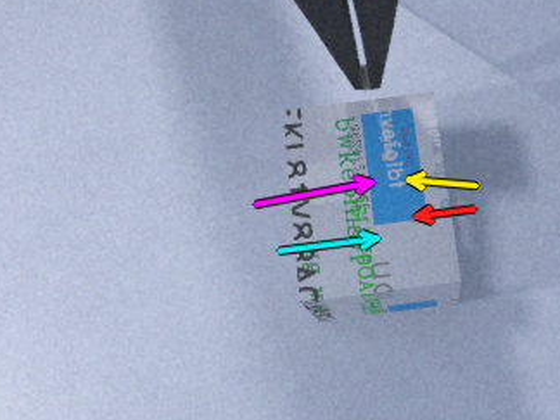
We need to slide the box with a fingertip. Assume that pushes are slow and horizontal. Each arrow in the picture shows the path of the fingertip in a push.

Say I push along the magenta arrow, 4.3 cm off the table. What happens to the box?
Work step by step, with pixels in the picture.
The push goes from (256, 204) to (371, 182).
In the picture, it goes mostly right.
The center of mass is at (374, 211). Projected to the push's height, it's at (371, 200).
The push's line passes above the center of mass.
Pushing right, above the center of mass, turns it clockwise.
Answer: It slides, and turns clockwise by about 15° (seen from above).
